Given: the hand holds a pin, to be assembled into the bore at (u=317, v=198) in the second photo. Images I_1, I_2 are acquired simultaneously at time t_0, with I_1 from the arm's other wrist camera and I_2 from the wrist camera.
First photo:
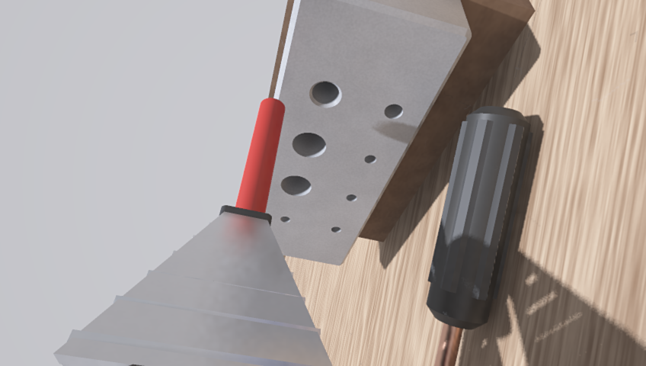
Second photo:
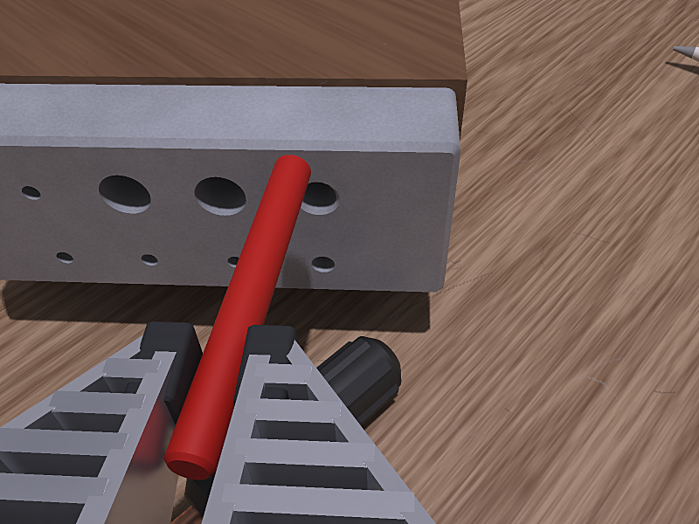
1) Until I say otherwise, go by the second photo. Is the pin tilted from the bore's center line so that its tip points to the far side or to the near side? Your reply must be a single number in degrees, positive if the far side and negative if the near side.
-1
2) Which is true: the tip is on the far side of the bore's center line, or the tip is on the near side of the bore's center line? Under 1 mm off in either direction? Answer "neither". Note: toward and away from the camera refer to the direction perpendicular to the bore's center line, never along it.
Near side
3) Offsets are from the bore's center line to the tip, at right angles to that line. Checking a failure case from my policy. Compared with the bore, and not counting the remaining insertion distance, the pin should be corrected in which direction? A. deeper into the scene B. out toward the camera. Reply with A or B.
A
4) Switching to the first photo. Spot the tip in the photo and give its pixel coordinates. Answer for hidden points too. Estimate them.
(273, 105)
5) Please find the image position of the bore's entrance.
(325, 94)
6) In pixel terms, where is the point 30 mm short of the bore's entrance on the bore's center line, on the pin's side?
(319, 158)
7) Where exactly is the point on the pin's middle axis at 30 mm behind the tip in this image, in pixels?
(256, 181)
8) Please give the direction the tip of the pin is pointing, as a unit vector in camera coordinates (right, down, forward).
[0.08, -0.81, 0.59]
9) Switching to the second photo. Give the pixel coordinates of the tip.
(293, 167)
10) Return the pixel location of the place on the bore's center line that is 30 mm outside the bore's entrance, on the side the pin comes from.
(304, 294)
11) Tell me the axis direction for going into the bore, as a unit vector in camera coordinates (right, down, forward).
[0.06, -0.74, 0.67]
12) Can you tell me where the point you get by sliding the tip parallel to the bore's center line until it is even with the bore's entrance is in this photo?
(297, 145)
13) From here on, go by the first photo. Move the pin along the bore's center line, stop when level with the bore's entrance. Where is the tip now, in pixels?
(276, 91)
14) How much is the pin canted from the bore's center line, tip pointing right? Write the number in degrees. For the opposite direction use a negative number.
0
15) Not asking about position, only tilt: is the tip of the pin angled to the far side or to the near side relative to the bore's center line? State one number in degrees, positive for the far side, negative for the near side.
-6
